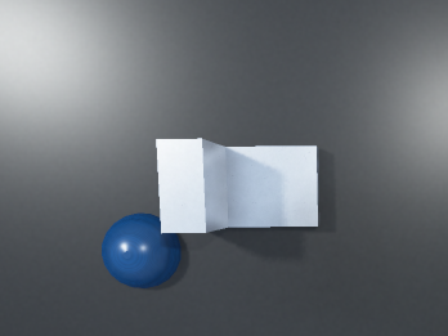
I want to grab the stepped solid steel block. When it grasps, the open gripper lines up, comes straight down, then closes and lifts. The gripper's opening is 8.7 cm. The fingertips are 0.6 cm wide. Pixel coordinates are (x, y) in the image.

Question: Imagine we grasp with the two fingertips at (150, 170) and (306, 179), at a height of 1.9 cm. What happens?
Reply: It's held firmly, and lifts cleanly.
